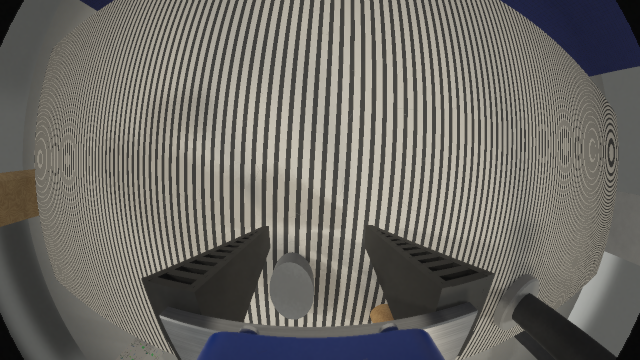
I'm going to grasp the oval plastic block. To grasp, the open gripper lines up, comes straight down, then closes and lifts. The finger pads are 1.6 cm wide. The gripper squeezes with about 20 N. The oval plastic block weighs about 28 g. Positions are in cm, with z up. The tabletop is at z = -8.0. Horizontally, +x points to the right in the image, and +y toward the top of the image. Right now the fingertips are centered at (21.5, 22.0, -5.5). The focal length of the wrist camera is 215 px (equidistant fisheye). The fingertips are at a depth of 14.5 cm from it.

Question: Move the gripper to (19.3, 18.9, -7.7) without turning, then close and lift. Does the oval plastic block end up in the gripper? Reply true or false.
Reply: true
